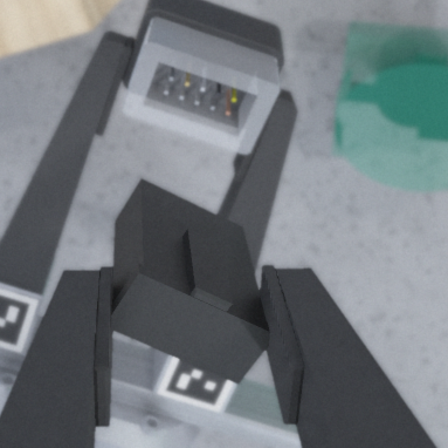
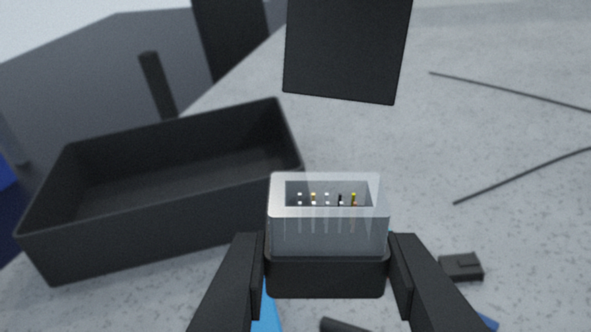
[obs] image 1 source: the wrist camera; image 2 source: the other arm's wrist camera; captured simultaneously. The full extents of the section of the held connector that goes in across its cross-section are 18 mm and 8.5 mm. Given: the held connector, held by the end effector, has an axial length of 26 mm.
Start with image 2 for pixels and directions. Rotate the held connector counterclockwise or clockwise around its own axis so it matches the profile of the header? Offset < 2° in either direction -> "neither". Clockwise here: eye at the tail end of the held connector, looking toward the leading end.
counterclockwise

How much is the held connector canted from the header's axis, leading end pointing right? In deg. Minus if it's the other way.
-3

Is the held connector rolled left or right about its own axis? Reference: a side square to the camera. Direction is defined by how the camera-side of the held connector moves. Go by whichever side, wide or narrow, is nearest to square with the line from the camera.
left

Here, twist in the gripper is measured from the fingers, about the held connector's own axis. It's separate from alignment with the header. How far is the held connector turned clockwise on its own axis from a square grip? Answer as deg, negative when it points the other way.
29

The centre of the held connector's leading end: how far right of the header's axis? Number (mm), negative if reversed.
1

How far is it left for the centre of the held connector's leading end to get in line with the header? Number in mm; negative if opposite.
1

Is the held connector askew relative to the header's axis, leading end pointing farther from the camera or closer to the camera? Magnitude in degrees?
closer, 9°

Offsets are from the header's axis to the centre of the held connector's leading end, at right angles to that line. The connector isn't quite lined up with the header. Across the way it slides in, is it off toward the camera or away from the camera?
toward

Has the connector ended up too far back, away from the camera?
No

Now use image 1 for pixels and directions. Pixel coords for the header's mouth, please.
[199, 100]

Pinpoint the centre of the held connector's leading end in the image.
[178, 222]

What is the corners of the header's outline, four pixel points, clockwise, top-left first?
[158, 62], [257, 95], [238, 136], [142, 104]

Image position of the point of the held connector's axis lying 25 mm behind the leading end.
[190, 328]

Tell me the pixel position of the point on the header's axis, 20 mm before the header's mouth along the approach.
[194, 161]

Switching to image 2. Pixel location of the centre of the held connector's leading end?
[339, 93]

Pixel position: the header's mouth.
[327, 193]

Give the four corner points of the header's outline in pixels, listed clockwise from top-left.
[285, 180], [367, 180], [373, 206], [284, 206]

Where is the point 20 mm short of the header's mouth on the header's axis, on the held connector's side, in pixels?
[331, 110]

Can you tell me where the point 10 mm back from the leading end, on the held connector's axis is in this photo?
[346, 31]

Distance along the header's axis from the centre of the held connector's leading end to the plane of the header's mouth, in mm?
27 mm

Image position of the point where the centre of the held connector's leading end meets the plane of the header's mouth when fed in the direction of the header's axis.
[331, 214]

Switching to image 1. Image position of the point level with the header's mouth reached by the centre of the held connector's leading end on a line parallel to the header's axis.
[188, 132]

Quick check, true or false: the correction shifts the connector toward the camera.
True

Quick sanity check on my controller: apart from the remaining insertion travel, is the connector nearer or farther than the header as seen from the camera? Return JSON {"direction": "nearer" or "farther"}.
{"direction": "farther"}

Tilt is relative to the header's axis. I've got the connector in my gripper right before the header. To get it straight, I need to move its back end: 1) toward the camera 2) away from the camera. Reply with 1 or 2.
2
